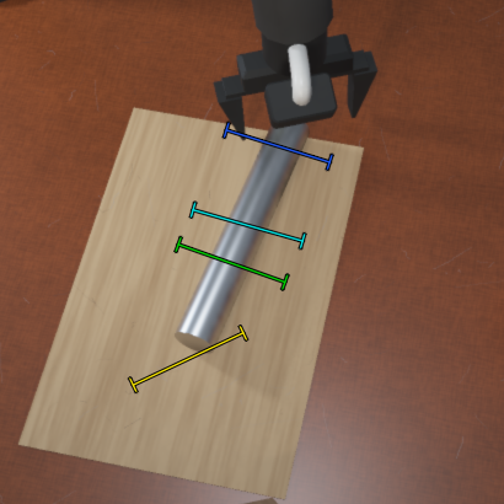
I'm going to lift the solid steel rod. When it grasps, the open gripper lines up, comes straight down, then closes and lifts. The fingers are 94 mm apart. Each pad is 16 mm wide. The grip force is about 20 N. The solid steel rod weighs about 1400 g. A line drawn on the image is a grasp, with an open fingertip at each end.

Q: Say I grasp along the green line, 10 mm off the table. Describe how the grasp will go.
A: It swings in the fingers, since they grip too far from its center of mass.
